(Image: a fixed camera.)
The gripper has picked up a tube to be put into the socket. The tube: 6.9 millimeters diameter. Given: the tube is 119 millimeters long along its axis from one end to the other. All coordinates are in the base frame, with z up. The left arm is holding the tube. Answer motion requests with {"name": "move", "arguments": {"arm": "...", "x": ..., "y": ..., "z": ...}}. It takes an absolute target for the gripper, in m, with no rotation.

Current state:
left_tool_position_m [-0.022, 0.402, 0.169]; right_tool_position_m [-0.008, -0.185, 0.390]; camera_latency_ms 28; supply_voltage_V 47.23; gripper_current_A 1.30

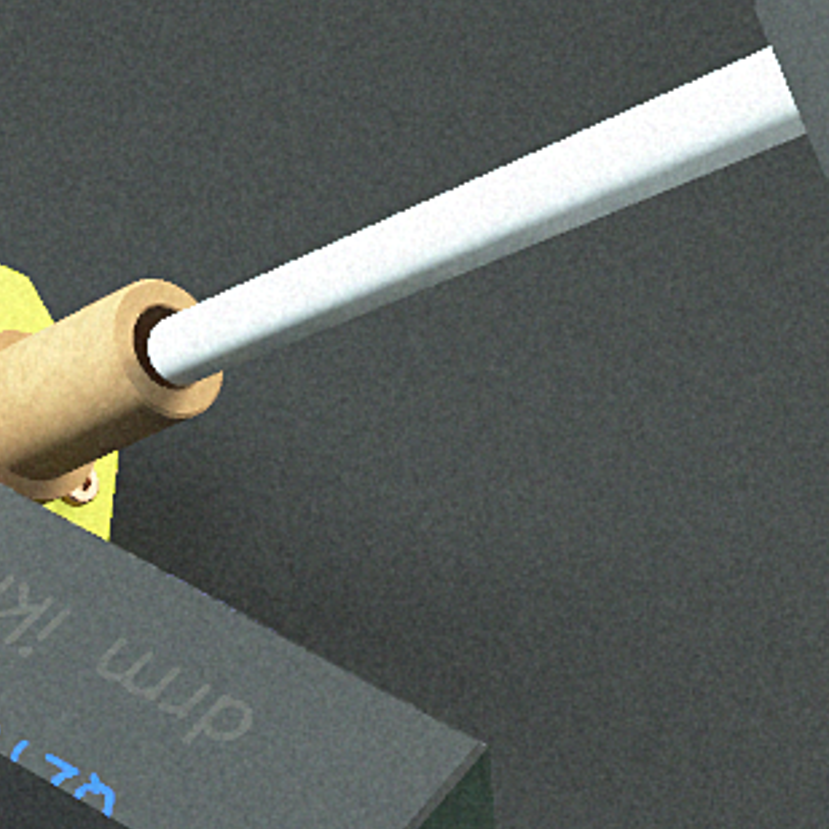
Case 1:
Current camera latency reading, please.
28 ms

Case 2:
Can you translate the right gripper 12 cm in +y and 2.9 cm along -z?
{"name": "move", "arguments": {"arm": "right", "x": -0.008, "y": -0.065, "z": 0.361}}
